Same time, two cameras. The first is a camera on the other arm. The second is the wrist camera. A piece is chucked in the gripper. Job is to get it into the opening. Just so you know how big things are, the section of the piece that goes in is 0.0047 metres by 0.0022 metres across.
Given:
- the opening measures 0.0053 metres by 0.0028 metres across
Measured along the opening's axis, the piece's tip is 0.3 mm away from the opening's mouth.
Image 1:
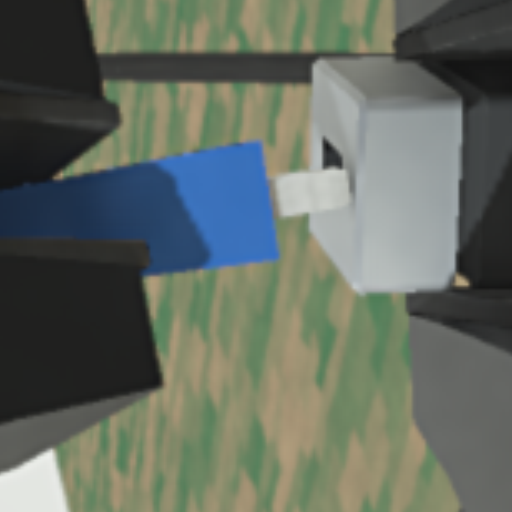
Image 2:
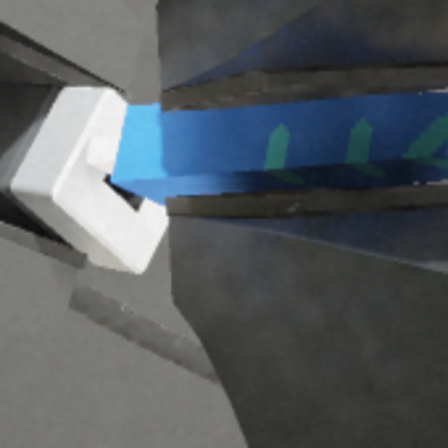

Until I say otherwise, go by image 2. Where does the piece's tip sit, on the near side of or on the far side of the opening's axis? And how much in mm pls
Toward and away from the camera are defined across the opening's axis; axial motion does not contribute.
3.6 mm to the near side

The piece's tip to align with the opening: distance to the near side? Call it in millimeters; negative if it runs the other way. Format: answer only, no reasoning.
-3.6

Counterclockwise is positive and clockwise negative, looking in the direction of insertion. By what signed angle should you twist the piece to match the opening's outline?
-13.5°

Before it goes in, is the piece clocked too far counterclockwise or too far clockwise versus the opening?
counterclockwise

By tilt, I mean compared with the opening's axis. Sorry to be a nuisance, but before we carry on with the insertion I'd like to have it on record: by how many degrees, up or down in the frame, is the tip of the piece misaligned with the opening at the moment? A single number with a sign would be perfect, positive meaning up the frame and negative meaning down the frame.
-7.8°

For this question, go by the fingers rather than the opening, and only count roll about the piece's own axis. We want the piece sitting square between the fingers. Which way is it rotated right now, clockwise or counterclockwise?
Right now it's rotated clockwise, by 21.0°.
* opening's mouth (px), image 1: (331, 170)
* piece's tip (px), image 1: (340, 185)
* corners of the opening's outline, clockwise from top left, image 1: (323, 138), (341, 157), (340, 204), (322, 183)
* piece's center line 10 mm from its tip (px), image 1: (171, 213)
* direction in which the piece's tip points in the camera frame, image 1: [0.98, -0.16, 0.14]
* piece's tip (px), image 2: (104, 159)
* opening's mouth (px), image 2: (127, 183)
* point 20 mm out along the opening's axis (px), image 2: (308, 208)
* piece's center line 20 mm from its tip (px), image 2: (289, 147)
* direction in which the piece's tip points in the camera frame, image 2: [-0.66, 0.04, 0.75]
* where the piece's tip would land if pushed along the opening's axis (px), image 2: (101, 159)
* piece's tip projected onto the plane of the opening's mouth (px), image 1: (346, 185)
